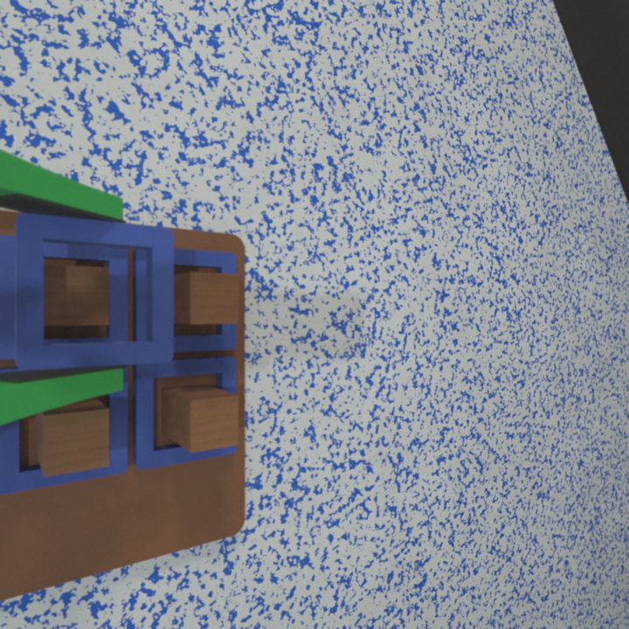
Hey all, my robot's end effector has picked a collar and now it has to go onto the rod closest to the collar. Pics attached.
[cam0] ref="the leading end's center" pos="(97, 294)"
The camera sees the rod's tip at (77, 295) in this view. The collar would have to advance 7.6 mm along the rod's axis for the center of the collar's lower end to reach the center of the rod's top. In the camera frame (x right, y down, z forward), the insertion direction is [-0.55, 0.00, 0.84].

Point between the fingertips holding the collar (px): (108, 294)
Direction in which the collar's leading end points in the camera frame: [-0.55, 0.00, 0.84]
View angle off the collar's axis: 10 degrees
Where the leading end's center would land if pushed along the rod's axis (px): (92, 295)
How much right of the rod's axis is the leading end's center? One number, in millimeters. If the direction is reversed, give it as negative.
4
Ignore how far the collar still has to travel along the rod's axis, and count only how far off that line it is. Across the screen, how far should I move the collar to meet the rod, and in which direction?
4 mm to the left
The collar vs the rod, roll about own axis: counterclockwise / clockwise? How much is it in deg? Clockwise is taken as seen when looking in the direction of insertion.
0 degrees
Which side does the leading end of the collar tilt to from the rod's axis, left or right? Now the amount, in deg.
0 degrees
